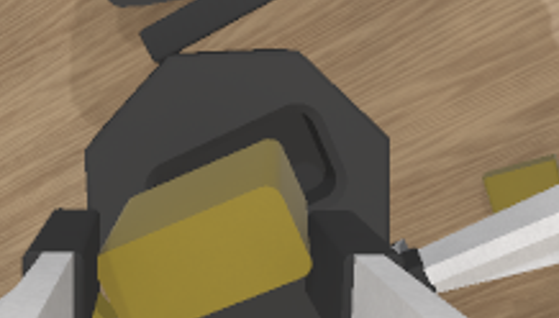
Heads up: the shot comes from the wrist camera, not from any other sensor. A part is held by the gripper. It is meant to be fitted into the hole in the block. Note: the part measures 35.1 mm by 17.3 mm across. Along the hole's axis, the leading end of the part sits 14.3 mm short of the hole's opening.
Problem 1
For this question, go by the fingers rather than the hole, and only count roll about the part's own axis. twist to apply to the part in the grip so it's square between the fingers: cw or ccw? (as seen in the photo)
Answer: cw
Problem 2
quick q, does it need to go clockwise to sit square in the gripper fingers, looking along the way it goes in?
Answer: yes
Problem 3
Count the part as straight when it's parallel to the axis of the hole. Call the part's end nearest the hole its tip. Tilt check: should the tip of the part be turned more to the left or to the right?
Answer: left
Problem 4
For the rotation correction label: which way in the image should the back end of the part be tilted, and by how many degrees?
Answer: Right, 7°
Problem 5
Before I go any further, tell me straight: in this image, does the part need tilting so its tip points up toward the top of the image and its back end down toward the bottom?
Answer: No
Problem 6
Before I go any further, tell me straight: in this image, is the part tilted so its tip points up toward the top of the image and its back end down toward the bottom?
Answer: Yes
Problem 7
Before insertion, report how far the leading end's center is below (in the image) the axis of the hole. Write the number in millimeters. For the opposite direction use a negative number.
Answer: 2
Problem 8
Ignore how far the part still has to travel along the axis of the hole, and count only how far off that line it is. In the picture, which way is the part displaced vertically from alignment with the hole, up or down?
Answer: Down
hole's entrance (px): x=245, y=185
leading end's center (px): x=215, y=206
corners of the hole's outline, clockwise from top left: x=146, y=180, x=307, y=105, x=344, y=191, x=186, y=263
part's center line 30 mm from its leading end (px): x=202, y=256
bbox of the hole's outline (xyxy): [146, 105, 344, 263]
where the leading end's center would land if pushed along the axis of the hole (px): x=211, y=194
